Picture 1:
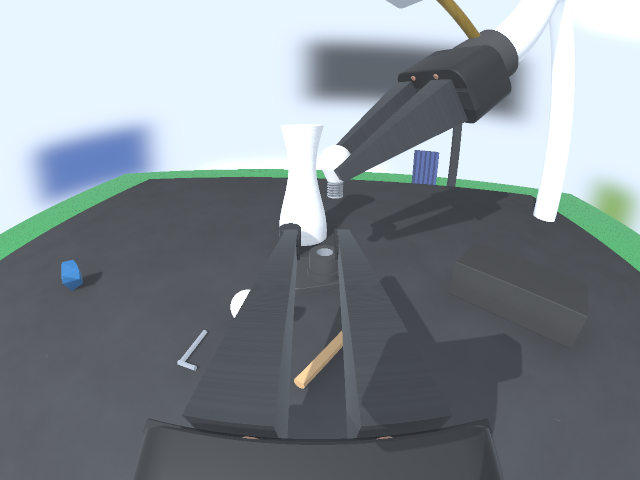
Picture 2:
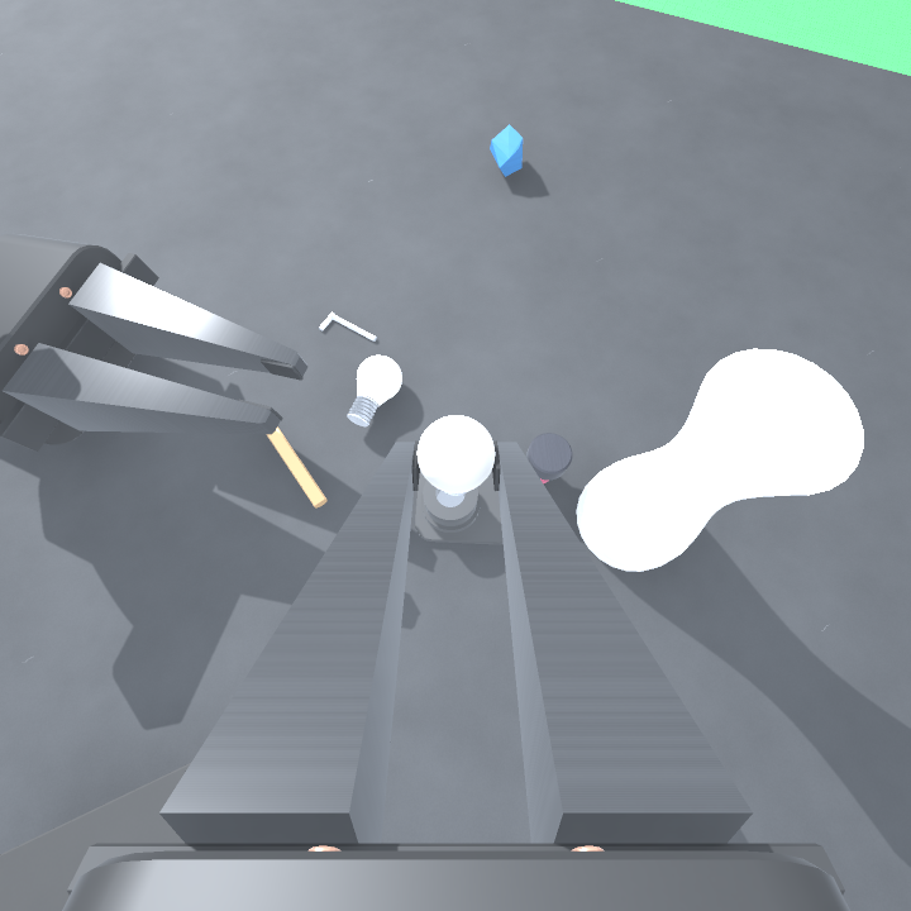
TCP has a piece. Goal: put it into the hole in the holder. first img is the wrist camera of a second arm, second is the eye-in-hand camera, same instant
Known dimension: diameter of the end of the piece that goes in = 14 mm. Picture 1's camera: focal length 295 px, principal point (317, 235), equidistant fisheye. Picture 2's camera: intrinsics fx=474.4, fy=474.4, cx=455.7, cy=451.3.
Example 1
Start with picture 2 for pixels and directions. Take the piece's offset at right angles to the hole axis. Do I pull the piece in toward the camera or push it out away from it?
Push it out away from the camera, 9 mm.
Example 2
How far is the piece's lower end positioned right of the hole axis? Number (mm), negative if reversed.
+3
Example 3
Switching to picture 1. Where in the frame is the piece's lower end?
(334, 196)
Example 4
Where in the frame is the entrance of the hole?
(324, 252)
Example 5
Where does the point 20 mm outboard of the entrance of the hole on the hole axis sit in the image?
(325, 231)
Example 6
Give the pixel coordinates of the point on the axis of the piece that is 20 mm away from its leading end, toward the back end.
(335, 173)
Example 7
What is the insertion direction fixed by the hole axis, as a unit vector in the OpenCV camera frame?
[-0.01, 0.91, 0.41]
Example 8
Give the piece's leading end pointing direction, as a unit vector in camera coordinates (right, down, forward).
[-0.01, 0.91, 0.41]
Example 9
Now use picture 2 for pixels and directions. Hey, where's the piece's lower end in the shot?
(456, 480)
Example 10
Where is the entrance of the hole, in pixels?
(450, 492)
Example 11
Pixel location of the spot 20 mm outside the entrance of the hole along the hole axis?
(450, 481)
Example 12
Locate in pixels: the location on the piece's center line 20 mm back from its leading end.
(456, 464)
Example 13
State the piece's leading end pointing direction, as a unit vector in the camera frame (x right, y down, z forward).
[0.00, 0.36, 0.93]
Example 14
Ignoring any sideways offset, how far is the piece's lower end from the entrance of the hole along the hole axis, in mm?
51 mm
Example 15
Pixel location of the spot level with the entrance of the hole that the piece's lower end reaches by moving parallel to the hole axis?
(456, 510)
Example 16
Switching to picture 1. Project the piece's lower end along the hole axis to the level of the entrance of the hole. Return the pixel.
(333, 249)
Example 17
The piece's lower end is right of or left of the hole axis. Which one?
right
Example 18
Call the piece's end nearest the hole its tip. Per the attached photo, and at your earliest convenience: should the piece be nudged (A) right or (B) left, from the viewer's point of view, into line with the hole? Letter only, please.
B
